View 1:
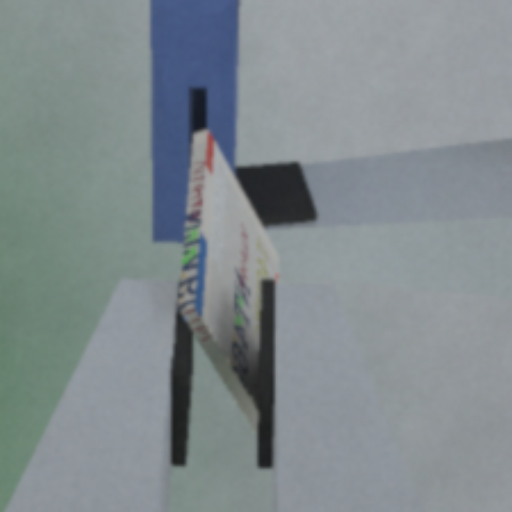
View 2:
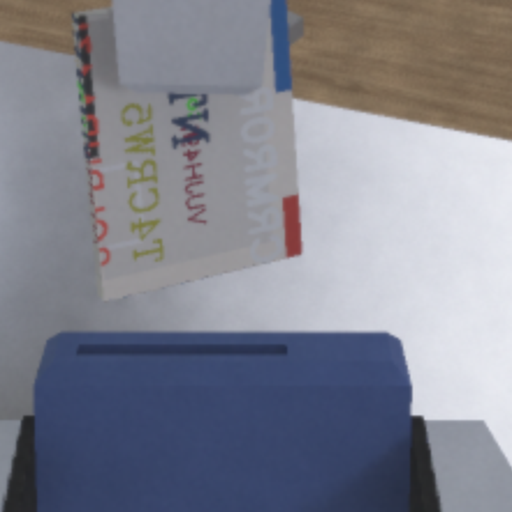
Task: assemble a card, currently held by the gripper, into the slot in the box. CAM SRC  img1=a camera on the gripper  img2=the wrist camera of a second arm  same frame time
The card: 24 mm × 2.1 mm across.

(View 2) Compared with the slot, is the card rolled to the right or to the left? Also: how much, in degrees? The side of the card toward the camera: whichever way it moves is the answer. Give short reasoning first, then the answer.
Across its leading end, its midline runs from [100, 299] to [298, 252]
Matched to the slot, that would run from [95, 282] to [309, 268]
So it's rolled about 25° to the right
Answer: Right, 25°
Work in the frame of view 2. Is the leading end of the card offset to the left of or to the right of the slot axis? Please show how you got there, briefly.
Leading end at [202, 275], slot at [182, 349]
Gap along the axis ≈ 11.8 mm
Pushed straight in, it lands at [203, 372]
Its miss has a component of 20.6 px to the right
Scale that way ≈ 8.69 px/mm
Offset = 20.6 / 8.69 = 2.4 mm
Answer: Right
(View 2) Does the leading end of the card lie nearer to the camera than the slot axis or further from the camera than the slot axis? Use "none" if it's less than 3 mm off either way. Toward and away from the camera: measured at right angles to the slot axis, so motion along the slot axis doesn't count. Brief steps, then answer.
View 2: leading end at [202, 275], slot at [182, 349]
View 1: leading end at [237, 195], slot at [197, 159]
Let g be the gap along the axis, d the offset away from view 2's camera, and s the offset to the right in view 2
s ≈ 2.4 mm
In view 2 it looks 8.0 mm out along the axis: 0.9 g + 0.43 d = 8.0
In view 1 it looks 5.8 mm across the axis (right is positive): -1.0 d - 0.1 s = 5.8
Solving: g = 11.8 mm, d = -6.0 mm
Answer: Nearer
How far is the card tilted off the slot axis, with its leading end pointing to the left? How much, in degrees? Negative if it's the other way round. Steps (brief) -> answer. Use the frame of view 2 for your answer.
Leading end at [202, 275]
20 mm back along its center line: [189, 104]
If it were straight, that would be at [201, 104]
The difference has a component of 12.3 px to the left
At about 9.19 px/mm, that's 12.3 / 9.19 = 1.3 mm
Its rear end leans asin(1.3 / 20) = 4° that way, so its leading end points to the right
Answer: -4
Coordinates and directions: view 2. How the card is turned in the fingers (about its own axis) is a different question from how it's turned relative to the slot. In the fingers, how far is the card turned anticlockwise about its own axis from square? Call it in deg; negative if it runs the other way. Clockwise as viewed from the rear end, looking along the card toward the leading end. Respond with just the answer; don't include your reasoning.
25
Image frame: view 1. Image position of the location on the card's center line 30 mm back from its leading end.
[229, 364]
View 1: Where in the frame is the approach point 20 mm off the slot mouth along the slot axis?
[190, 248]
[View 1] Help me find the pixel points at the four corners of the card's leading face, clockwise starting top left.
[193, 133], [208, 128], [278, 254], [265, 259]
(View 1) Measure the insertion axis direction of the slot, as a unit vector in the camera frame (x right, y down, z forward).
[0.01, -0.42, 0.91]
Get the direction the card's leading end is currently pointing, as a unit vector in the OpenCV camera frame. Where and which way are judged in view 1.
[0.02, -0.48, 0.88]
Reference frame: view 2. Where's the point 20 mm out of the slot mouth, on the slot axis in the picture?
[180, 188]
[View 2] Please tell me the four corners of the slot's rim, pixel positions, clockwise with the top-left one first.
[78, 344], [286, 344], [287, 354], [76, 354]
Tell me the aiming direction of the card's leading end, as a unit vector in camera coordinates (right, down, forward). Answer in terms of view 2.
[0.07, 0.98, 0.19]
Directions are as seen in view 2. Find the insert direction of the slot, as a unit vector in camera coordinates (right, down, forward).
[0.00, 0.98, 0.20]
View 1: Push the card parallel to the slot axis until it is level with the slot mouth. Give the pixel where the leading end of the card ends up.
[239, 145]
